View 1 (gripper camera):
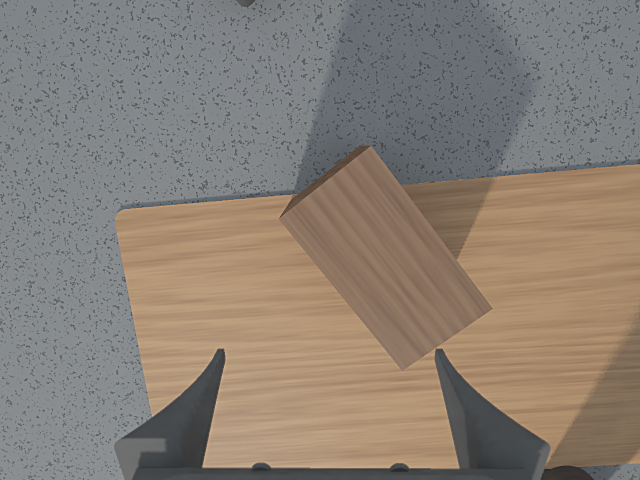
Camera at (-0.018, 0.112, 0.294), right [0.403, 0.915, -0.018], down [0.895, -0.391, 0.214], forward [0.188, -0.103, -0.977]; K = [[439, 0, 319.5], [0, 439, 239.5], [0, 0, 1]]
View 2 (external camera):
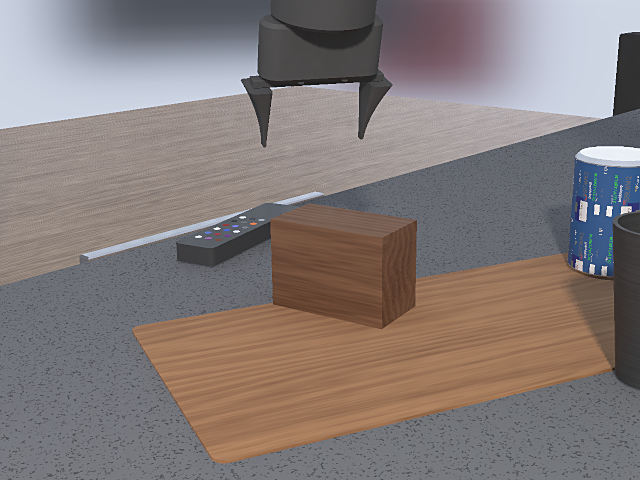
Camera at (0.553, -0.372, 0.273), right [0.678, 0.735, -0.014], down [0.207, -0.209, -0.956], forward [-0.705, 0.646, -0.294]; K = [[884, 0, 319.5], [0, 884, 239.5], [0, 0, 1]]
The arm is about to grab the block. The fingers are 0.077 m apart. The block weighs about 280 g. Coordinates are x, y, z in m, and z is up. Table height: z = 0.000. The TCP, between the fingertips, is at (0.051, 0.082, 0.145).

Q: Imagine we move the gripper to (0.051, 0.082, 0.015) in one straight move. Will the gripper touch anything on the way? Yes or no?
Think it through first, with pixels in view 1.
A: Path of the gripper's tip: (329, 353) to (328, 261)
Height above the table: 0.145 m to 0.015 m
After 0.069 m, a finger hits the block at (403, 295).
Answer: Yes

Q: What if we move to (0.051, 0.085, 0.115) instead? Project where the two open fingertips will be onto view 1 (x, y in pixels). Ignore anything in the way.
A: (246, 319) and (424, 319)

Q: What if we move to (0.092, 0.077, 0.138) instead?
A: (264, 436) and (456, 437)

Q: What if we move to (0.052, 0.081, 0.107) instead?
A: (242, 317) and (412, 317)

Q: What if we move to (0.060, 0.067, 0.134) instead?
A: (206, 374) and (400, 374)
